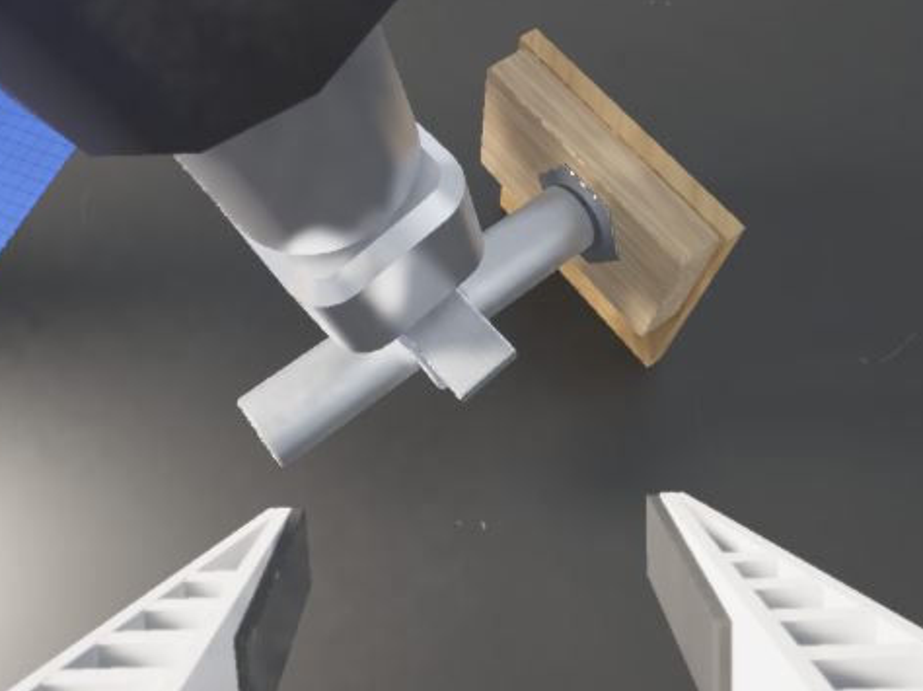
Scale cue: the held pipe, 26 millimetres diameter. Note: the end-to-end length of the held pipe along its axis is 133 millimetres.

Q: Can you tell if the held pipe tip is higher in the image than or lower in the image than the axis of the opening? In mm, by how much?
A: higher, 1.7 mm
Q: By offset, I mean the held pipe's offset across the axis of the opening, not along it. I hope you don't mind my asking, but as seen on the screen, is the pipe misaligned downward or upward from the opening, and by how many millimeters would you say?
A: Upward, 1.7 mm
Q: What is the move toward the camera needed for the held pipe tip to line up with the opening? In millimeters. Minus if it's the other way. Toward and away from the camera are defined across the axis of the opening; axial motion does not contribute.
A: 1.6
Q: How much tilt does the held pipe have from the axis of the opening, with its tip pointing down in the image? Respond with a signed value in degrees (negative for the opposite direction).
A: -1
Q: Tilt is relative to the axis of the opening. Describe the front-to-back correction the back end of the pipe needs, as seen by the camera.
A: Leaning away from the camera
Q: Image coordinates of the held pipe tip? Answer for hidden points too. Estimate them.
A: [568, 216]
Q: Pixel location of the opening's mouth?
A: [576, 217]
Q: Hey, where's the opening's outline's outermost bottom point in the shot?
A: [598, 248]
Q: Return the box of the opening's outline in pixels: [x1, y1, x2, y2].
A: [552, 184, 602, 249]
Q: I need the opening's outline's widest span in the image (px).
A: 76 px
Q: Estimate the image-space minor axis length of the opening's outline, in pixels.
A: 33 px
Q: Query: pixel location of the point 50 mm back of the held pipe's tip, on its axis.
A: [462, 291]
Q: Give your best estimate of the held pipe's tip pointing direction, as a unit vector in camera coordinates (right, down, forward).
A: [0.79, -0.54, 0.31]
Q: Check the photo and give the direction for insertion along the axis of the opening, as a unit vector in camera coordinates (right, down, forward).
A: [0.81, -0.52, 0.27]
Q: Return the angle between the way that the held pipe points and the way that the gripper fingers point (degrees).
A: 78°
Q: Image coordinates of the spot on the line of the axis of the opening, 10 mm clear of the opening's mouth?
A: [555, 231]
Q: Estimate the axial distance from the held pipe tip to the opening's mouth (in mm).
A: 1.8 mm
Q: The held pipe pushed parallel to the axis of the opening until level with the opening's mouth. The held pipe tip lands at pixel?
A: [572, 214]
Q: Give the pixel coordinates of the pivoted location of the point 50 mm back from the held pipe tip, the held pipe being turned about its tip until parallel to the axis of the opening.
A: [459, 289]
